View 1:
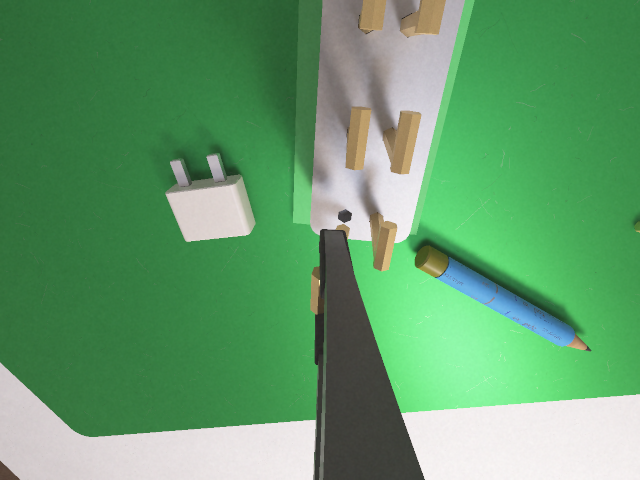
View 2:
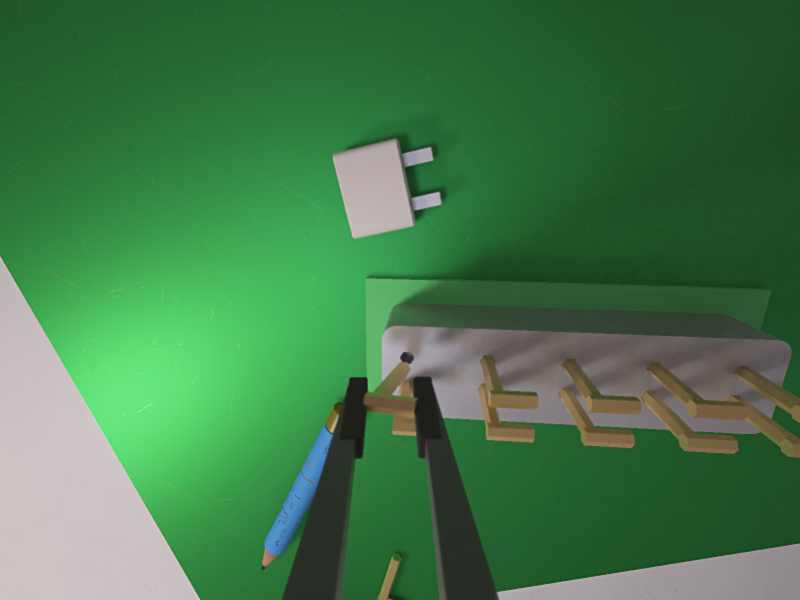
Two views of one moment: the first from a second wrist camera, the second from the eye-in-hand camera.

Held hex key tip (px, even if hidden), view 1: [343, 229]
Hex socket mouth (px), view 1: [344, 216]
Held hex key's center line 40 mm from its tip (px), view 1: [322, 294]
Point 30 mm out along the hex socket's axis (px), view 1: [343, 248]
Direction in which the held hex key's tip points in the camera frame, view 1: [0.24, -0.63, 0.74]
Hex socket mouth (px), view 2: [407, 358]
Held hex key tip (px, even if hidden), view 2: [403, 368]
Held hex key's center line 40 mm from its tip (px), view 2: [378, 398]
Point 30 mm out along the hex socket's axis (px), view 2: [402, 387]
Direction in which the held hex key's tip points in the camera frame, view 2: [0.25, -0.13, 0.96]
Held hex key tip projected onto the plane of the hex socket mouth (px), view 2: [405, 357]
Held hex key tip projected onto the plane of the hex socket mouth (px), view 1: [343, 217]
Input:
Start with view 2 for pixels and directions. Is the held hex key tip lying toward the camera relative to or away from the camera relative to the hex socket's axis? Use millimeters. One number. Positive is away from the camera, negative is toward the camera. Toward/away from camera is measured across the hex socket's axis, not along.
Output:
-0.3
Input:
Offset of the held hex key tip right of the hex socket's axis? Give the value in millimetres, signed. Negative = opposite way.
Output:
-0.8
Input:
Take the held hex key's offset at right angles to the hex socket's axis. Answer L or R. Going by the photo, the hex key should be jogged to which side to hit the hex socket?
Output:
R
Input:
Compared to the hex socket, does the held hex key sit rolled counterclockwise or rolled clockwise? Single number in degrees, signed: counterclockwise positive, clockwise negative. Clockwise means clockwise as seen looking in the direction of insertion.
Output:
0
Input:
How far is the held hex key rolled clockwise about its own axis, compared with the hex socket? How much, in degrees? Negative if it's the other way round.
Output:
0
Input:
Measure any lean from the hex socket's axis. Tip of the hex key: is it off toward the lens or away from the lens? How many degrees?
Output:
Away from the lens, 8°
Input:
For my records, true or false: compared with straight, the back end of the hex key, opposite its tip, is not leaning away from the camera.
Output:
True
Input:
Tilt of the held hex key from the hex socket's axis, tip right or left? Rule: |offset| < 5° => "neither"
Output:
Right
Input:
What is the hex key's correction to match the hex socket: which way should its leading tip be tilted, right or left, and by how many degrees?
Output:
Left, 11 degrees
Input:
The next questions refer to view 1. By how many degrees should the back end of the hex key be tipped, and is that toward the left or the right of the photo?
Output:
10°, toward the right.
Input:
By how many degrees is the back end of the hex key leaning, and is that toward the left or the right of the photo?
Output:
10°, toward the left.
